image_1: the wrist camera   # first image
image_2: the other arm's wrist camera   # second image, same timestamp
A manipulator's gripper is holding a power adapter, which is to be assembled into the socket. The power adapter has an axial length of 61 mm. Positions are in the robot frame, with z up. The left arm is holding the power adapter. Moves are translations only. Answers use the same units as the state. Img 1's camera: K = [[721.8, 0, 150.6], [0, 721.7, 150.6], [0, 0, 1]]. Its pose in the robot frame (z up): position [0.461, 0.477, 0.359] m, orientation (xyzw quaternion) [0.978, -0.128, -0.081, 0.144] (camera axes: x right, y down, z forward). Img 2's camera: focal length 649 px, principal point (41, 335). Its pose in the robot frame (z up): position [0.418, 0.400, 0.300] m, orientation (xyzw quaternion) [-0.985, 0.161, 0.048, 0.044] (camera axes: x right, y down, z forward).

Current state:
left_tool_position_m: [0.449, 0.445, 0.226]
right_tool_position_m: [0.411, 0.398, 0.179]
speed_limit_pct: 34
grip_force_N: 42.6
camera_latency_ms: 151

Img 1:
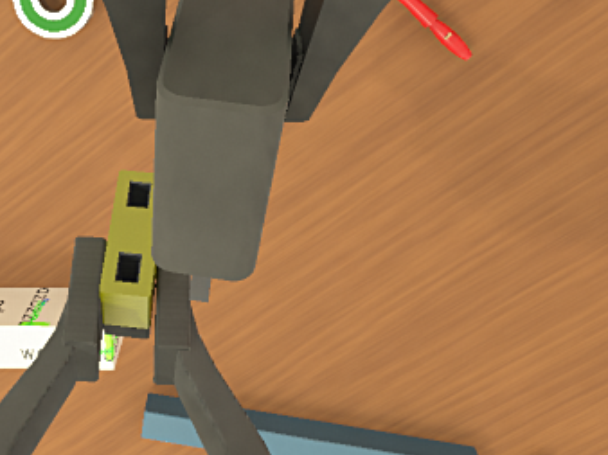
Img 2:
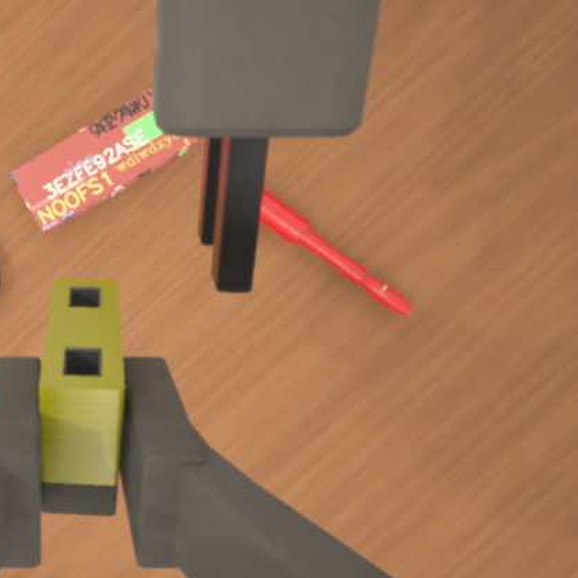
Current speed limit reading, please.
34%

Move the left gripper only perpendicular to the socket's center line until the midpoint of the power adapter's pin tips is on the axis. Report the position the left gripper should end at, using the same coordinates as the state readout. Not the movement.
[0.434, 0.459, 0.215]

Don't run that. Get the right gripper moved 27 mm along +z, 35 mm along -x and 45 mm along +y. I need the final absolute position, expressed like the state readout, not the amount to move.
[0.376, 0.443, 0.206]
